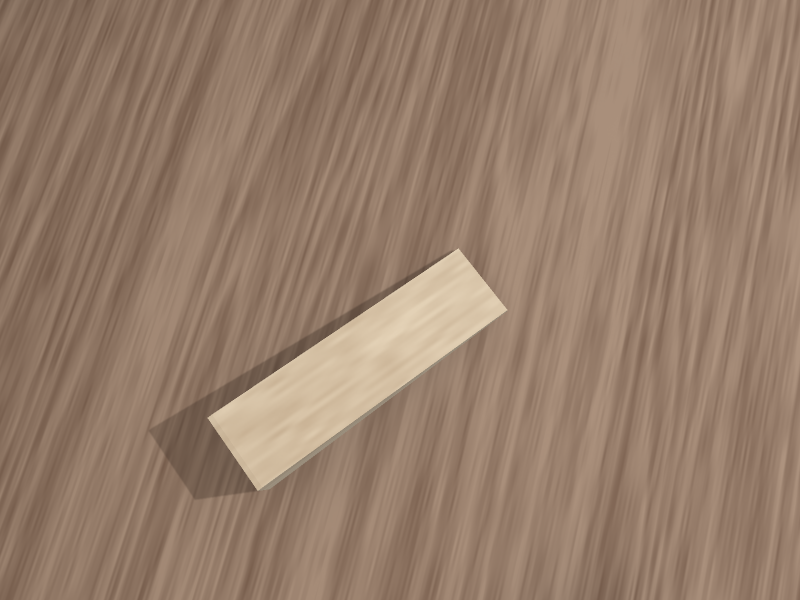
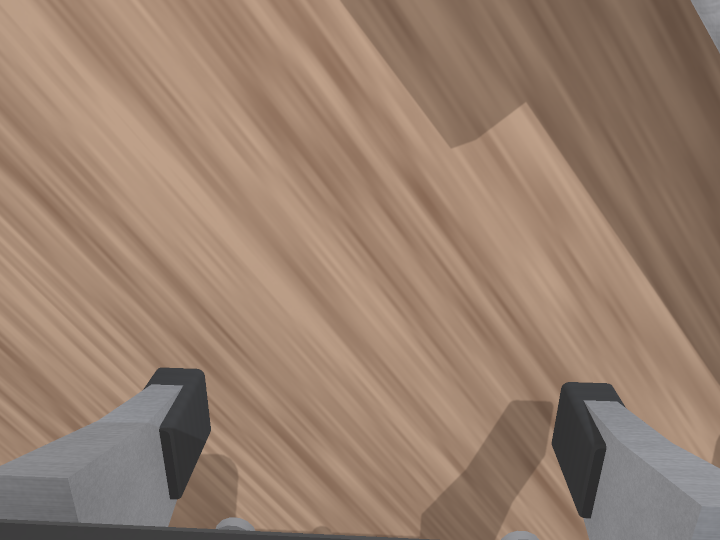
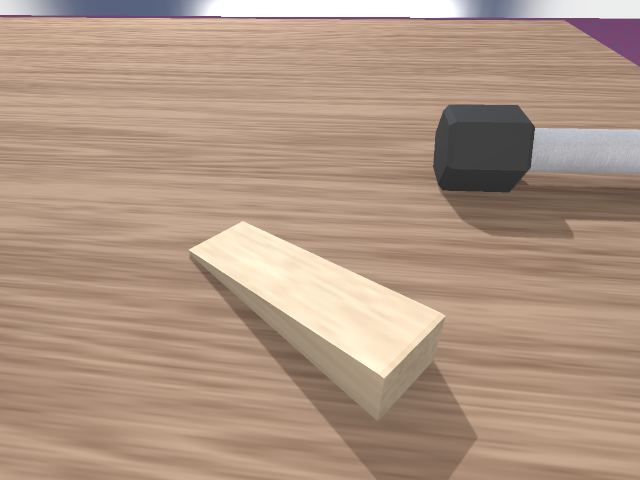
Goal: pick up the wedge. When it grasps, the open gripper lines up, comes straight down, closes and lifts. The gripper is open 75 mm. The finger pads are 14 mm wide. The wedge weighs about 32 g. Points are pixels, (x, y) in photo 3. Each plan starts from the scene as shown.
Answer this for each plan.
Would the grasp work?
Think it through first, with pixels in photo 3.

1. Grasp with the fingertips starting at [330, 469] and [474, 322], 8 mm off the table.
Way in: clear.
The fingers overlap it by 17 mm from their tips.
Width at the pads: 31 mm
Once gripped, the pads press on it head-on.
Weight: about 32 g
Center of mass: [319, 305], 42 mm horizontally from the middle of where it's gripped
The pads can hold that.
Answer: Yes

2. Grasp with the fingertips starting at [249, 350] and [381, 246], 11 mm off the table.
Way in: clear.
The fingers overlap it by 7 mm from their tips.
Width at the pads: 31 mm
Once gripped, the pads press on it head-on.
Weight: about 32 g
Center of mass: [319, 305], 2 mm horizontally from the middle of where it's gripped
The pads can hold that.
Answer: Yes

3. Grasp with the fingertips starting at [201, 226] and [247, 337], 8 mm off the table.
Way in: clear.
The fingers overlap it by 4 mm from their tips.
They meet a corner or a slope.
That's too steep for friction to hold.
Answer: No
